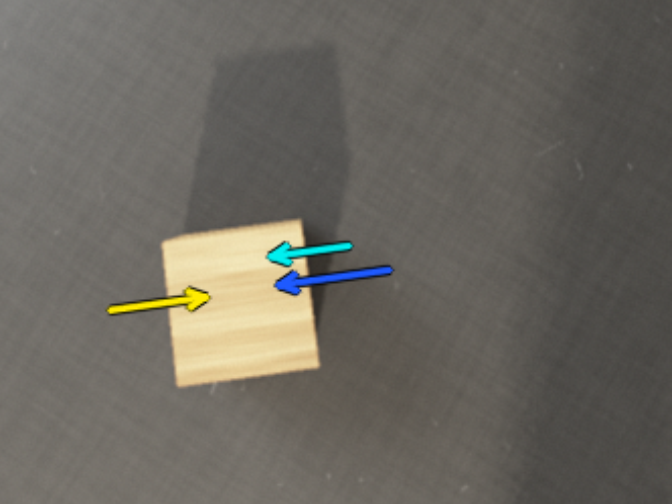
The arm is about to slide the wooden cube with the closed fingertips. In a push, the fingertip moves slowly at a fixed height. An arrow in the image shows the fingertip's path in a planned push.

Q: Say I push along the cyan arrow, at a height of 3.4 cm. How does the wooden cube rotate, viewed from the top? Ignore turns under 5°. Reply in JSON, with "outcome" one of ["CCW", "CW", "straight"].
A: {"outcome": "CCW"}
